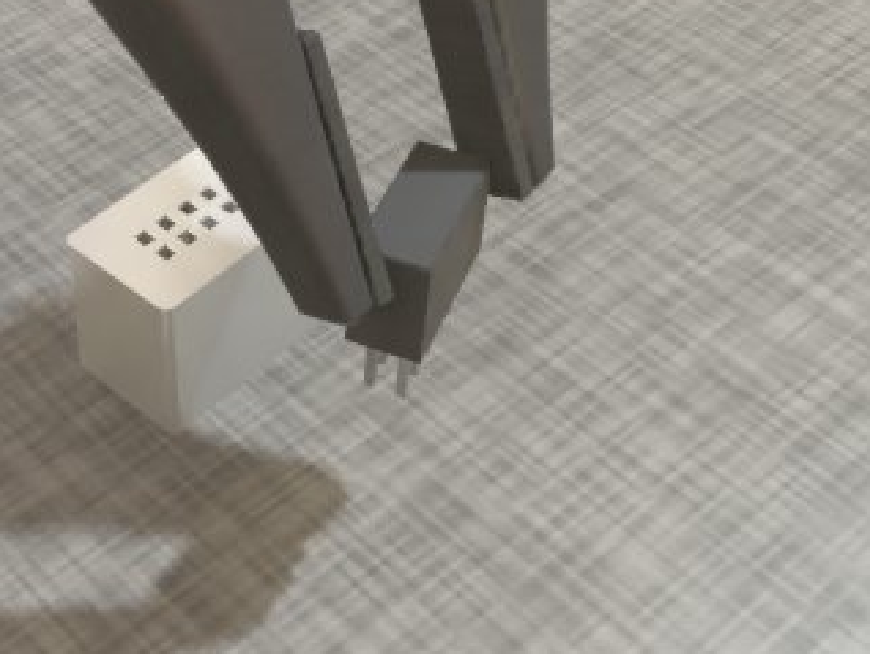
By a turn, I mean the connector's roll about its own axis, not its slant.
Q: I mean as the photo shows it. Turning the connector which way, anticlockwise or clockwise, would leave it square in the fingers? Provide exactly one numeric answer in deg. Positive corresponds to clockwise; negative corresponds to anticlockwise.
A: 20

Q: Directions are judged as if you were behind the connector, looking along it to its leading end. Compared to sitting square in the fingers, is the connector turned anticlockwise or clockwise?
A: Anticlockwise
